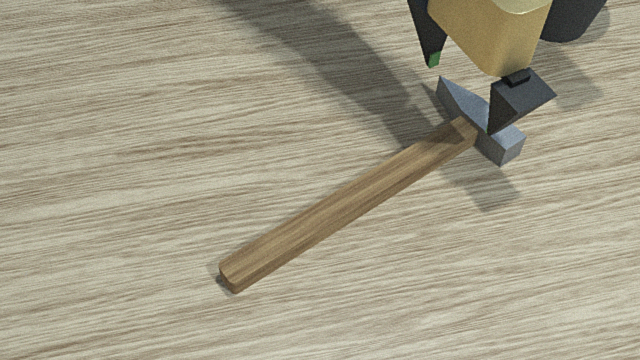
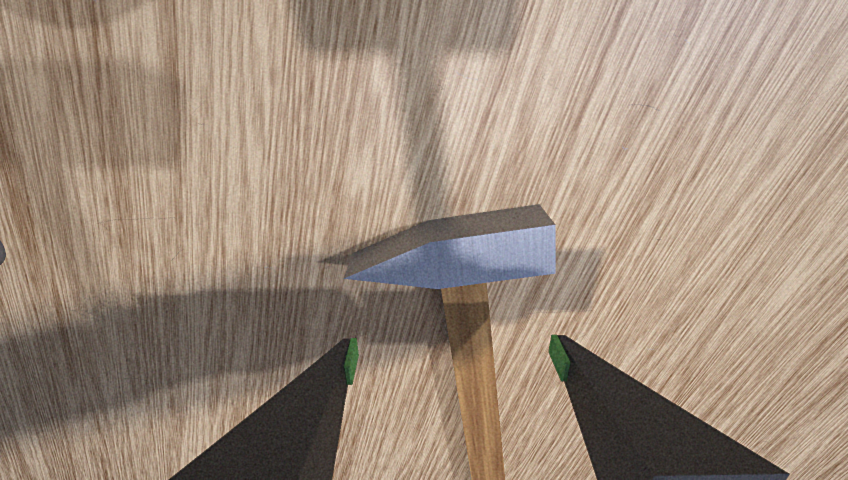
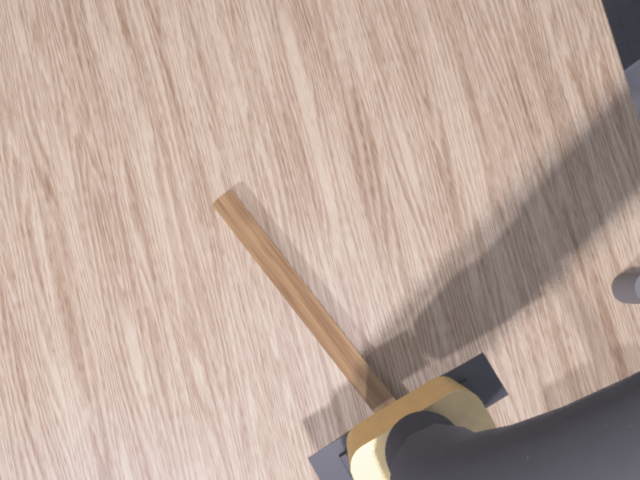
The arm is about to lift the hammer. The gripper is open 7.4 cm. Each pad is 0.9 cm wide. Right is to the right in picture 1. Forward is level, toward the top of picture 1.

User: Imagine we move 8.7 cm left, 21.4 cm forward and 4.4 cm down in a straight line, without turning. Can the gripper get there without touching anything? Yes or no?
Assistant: No
